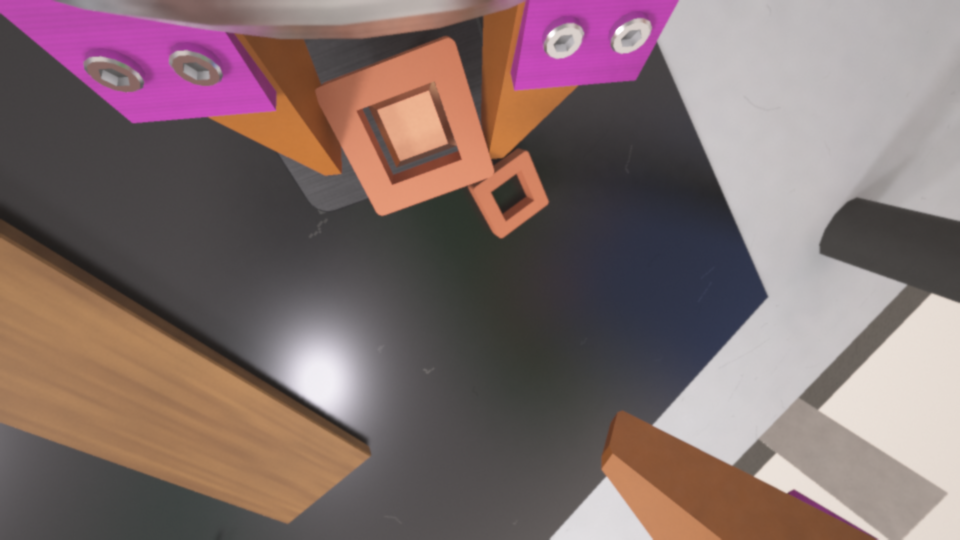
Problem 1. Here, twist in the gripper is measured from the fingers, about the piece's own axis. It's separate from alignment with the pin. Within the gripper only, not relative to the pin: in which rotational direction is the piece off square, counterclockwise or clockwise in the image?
Counterclockwise
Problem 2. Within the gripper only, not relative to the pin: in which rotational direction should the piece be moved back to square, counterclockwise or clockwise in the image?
Clockwise
